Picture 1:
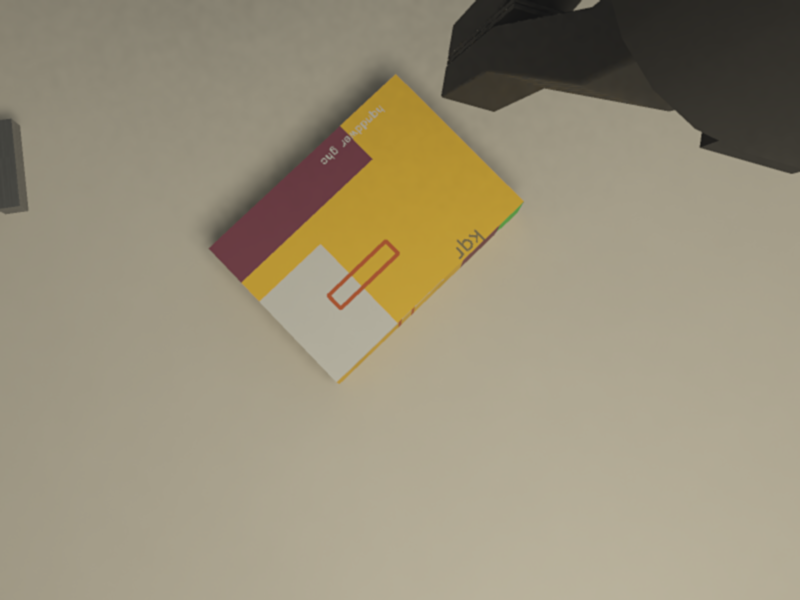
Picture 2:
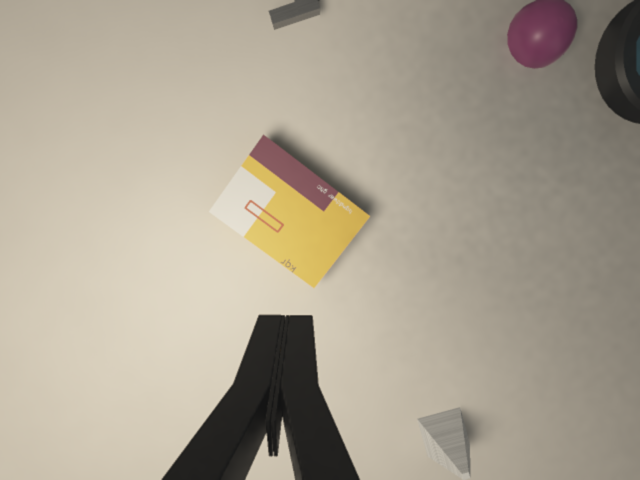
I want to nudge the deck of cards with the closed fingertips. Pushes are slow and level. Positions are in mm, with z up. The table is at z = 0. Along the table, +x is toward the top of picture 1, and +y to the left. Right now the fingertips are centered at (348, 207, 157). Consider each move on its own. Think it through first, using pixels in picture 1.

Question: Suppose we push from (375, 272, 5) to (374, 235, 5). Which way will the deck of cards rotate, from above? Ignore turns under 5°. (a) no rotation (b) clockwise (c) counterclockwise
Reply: Center of mass: (367, 230)
Path: (268, 146) to (367, 148)
Looking along the push, its line passes 32 mm left of the center of mass.
Pushing on the left turns it clockwise.
Answer: b

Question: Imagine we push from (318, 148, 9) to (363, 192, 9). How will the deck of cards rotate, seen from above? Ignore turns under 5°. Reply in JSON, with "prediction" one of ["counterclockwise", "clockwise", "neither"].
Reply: Center of mass: (367, 230)
Path: (604, 294) to (483, 173)
Looking along the push, its line passes 46 mm right of the center of mass.
Pushing on the right turns it counterclockwise.
Answer: {"prediction": "counterclockwise"}

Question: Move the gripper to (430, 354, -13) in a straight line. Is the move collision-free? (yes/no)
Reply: Path of the gripper's tip: (474, 68) to (74, 26)
Height above the table: 157 mm to -13 mm
After 219 mm, a finger hits the table at (110, 37).
Answer: no
